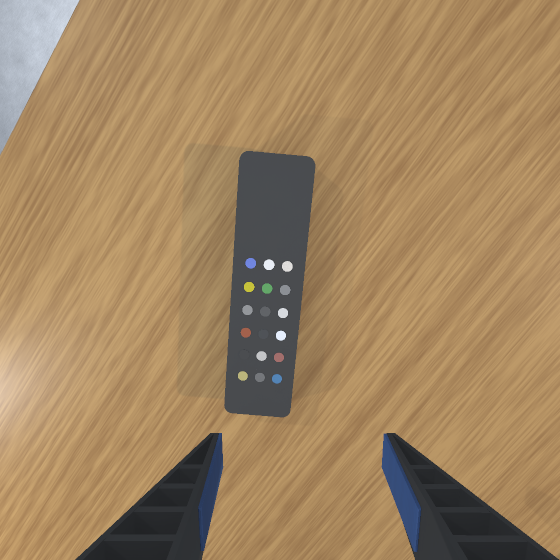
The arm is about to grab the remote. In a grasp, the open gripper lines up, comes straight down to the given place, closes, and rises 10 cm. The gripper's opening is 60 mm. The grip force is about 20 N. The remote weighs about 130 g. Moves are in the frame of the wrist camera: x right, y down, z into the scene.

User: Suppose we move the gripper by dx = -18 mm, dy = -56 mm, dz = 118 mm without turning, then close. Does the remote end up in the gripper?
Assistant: Yes.

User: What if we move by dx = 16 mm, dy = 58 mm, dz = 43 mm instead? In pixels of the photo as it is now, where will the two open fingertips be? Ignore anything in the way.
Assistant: [267, 525] and [388, 525]

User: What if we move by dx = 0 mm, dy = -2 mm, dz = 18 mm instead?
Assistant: [229, 425] and [370, 426]
